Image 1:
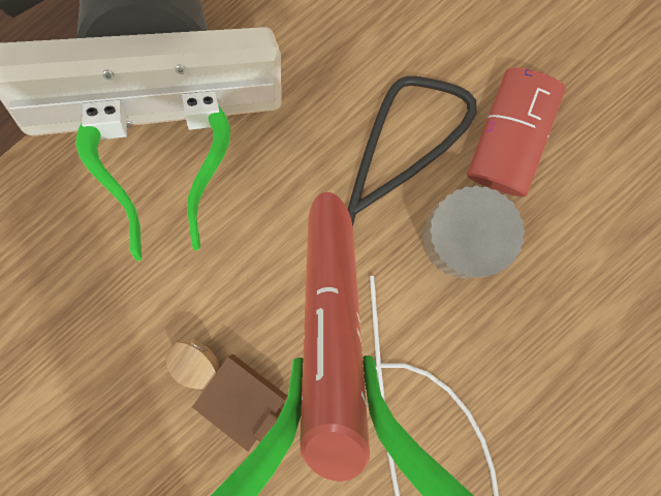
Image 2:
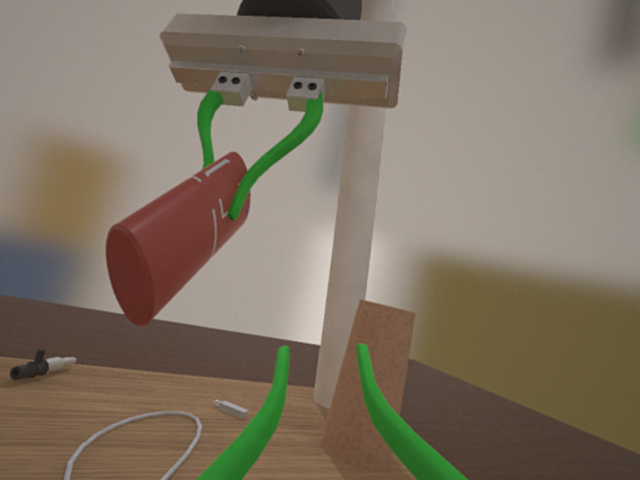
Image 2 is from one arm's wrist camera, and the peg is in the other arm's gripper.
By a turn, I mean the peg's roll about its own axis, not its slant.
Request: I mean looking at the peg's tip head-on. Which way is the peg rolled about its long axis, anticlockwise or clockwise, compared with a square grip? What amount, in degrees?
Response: Clockwise, 4°
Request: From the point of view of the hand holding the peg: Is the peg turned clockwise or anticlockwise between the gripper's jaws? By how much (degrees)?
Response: Anticlockwise, 4°
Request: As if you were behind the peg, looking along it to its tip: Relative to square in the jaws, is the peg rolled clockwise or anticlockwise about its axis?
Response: Anticlockwise
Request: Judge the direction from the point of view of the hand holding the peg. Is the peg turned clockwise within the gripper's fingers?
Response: No
